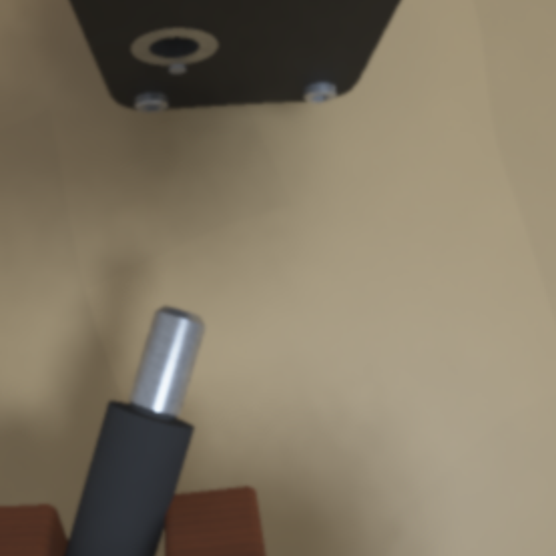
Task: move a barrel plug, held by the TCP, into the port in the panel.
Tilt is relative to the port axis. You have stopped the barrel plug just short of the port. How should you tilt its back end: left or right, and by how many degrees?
Right, 21°

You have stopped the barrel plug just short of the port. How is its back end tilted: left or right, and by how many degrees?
Left, 21°

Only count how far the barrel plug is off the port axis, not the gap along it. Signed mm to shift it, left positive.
-1 mm

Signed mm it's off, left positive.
1 mm

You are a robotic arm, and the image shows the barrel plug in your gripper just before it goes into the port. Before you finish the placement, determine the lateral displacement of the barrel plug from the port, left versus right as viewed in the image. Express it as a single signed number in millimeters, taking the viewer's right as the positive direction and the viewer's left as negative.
-1 mm

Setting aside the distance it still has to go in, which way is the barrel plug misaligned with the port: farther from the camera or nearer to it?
Nearer

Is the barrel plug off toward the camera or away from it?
toward
